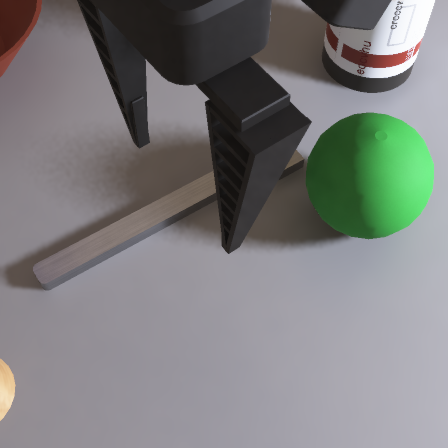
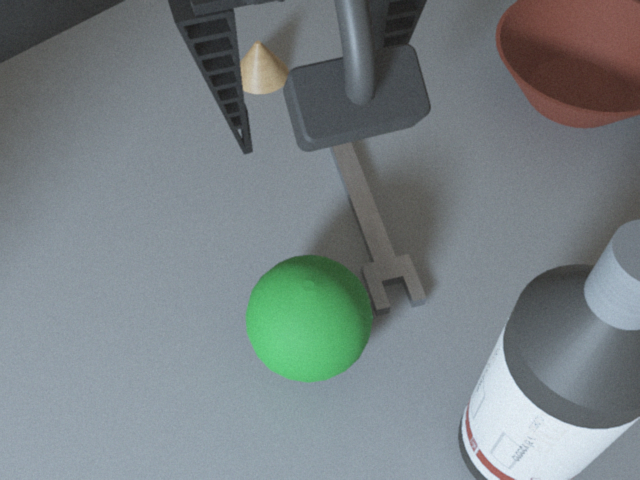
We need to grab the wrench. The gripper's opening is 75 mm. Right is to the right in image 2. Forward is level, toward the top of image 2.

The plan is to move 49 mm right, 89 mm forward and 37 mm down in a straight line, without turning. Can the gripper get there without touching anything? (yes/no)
yes
